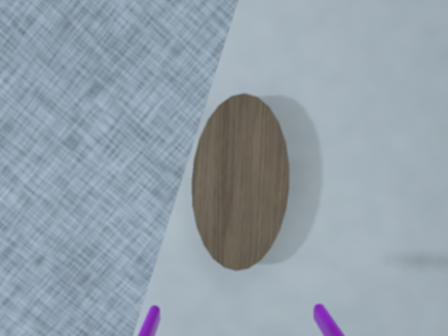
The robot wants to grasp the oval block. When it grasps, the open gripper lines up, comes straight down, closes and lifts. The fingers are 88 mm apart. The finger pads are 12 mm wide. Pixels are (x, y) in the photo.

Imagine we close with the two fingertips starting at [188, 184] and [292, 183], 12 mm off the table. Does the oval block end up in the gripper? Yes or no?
Yes
